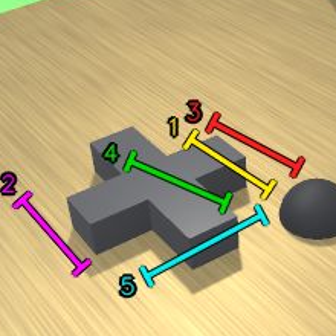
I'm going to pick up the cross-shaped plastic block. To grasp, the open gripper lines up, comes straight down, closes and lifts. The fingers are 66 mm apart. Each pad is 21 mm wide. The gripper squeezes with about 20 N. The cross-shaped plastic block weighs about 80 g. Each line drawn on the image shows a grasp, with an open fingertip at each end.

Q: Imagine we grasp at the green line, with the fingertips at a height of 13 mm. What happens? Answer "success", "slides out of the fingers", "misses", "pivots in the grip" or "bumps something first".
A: bumps something first
